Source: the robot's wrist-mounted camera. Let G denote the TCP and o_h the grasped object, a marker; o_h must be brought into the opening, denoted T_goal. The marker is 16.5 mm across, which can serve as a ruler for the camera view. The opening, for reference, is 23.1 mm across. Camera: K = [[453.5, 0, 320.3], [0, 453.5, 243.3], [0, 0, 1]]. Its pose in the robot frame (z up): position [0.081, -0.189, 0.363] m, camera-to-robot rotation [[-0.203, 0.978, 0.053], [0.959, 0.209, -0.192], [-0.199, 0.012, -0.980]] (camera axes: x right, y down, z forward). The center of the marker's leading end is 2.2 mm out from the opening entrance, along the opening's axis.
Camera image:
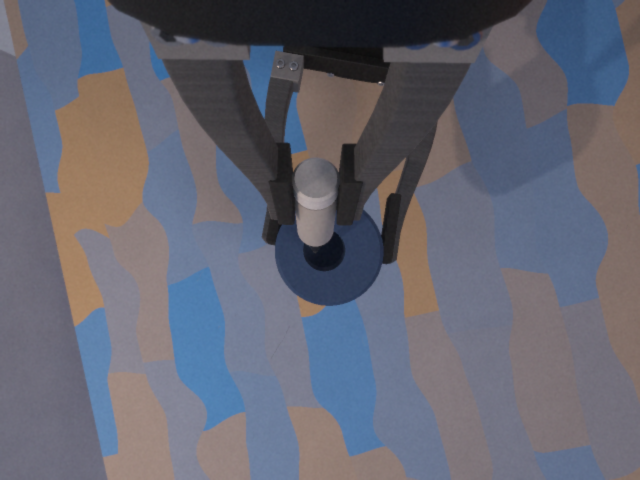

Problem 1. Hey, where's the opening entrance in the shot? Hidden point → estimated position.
(324, 250)
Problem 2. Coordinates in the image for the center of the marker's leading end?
(315, 251)
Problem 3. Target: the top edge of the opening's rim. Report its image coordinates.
(324, 229)
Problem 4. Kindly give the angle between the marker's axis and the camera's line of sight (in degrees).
15°
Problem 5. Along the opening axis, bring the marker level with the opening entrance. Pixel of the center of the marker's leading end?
(315, 251)
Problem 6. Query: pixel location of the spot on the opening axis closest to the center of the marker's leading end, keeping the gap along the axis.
(324, 250)
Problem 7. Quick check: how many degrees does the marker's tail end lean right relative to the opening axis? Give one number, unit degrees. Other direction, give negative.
1
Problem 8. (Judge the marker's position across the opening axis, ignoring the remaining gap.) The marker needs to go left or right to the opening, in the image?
Right
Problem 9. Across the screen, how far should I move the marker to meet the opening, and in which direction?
4.9 mm to the right
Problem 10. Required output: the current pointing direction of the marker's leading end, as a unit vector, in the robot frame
[0.33, -0.14, -0.93]
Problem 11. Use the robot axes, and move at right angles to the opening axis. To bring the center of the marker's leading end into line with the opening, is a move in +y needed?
yes
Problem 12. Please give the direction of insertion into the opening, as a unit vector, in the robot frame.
[0.01, -0.20, -0.98]
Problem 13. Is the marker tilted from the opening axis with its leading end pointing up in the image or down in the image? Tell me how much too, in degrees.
down, 19°
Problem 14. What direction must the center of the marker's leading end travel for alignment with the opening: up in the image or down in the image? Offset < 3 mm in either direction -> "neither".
neither
